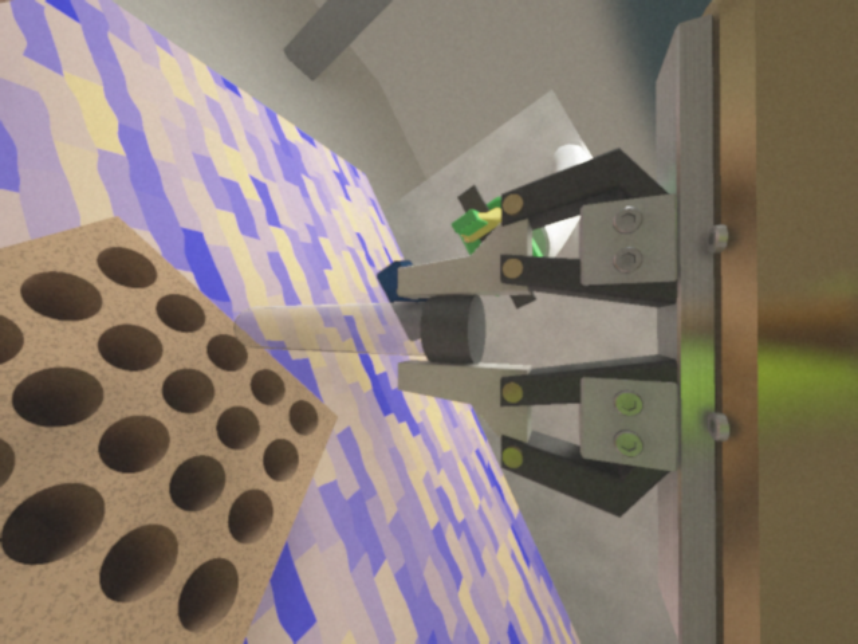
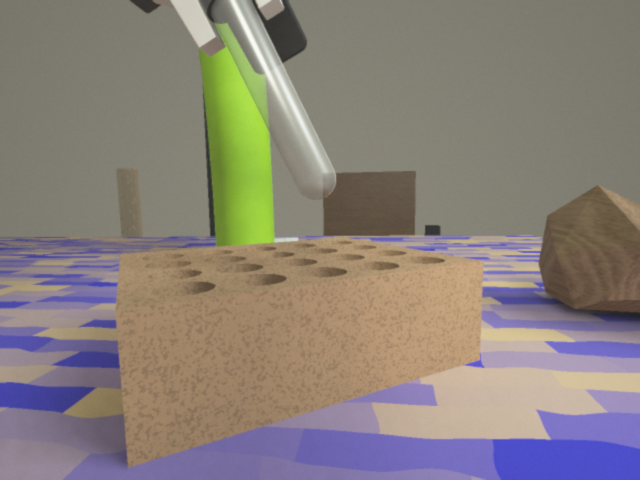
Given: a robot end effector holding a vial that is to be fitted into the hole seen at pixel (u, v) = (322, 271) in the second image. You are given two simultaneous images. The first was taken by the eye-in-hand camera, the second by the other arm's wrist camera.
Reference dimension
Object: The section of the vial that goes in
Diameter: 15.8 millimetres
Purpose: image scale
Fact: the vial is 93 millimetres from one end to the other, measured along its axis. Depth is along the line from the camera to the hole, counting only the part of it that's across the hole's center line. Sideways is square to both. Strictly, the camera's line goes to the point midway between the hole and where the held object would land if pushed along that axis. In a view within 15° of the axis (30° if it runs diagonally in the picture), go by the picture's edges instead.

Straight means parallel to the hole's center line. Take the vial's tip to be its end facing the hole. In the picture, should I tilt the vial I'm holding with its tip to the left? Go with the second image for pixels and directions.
Yes

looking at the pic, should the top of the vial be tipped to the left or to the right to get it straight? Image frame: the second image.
right

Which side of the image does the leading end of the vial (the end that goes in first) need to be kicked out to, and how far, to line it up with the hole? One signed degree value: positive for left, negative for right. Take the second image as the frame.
25°

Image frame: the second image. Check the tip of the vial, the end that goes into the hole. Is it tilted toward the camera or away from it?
Toward the camera

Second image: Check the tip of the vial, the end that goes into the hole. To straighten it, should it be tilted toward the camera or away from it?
Away from it

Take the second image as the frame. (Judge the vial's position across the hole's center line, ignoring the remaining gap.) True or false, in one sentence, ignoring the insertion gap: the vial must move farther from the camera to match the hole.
False, it must not move farther from the camera.

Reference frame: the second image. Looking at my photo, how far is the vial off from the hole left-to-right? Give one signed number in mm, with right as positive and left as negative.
+1.3 mm

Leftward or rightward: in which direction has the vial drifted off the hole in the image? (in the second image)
Rightward

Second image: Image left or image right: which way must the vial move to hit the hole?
Image left
